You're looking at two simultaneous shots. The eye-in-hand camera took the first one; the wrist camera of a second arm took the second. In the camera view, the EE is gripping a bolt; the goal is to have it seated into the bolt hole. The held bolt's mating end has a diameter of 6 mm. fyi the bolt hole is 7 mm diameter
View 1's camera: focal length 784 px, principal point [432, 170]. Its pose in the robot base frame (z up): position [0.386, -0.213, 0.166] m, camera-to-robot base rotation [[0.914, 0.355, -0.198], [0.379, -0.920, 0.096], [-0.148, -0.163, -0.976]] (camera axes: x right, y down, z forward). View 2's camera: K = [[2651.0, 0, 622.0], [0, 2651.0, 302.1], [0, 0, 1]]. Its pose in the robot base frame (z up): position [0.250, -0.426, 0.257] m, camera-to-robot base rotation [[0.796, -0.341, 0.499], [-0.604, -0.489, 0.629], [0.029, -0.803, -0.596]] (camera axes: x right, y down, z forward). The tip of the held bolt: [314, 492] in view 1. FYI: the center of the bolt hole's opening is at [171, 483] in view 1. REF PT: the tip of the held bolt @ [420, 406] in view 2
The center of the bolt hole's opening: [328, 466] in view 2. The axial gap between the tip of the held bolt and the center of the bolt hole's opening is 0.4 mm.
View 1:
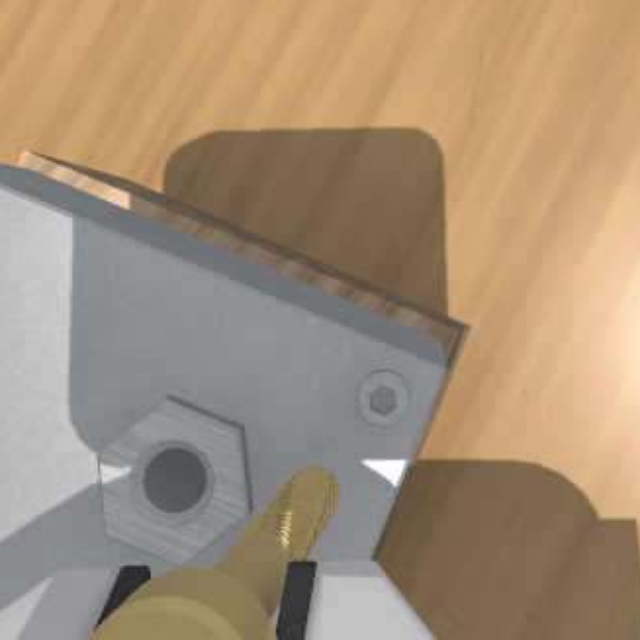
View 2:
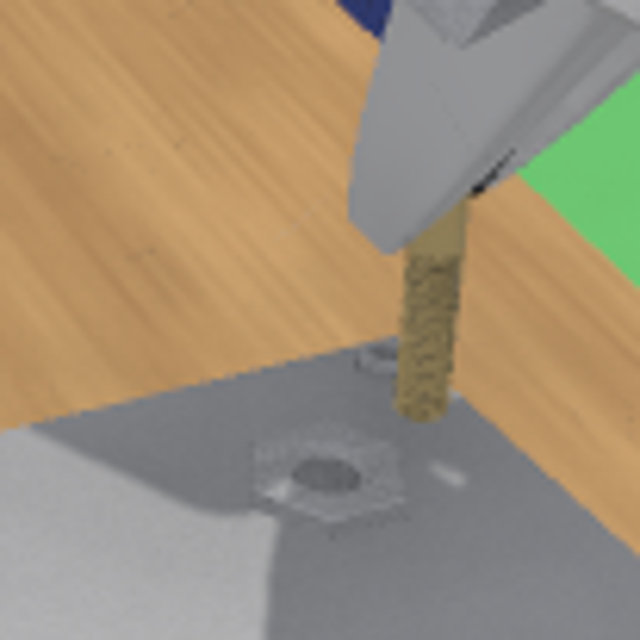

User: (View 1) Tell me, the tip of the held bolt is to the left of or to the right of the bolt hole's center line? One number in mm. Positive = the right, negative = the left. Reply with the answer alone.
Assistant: +15.5

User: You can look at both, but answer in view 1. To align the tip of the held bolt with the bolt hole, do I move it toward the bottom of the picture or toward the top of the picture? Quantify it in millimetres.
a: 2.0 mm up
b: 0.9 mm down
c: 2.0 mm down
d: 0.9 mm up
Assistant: d

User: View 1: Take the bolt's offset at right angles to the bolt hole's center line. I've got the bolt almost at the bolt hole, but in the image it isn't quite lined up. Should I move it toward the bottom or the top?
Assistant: top

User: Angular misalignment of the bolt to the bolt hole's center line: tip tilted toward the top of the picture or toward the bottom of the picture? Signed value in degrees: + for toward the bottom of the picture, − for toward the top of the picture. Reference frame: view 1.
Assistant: 0

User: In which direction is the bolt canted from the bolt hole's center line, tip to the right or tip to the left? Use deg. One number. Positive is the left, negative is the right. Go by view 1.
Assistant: -5
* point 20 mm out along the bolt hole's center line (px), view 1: [95, 556]
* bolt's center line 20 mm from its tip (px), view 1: [260, 566]
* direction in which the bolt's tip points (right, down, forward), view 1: [0.07, 0.10, 0.99]
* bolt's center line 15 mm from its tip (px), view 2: [432, 290]
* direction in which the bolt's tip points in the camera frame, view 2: [-0.12, 0.82, 0.56]
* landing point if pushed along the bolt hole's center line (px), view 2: [420, 409]
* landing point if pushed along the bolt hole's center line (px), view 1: [314, 491]

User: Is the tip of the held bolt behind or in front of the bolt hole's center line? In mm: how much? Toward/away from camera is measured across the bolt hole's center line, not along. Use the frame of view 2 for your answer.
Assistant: 13.0 mm behind

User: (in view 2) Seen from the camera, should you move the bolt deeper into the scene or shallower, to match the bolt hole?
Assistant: Shallower

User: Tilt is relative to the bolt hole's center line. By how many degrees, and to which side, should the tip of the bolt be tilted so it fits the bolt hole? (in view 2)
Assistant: 3° to the left

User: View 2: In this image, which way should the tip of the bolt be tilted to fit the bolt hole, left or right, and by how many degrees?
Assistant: Left, 3 degrees
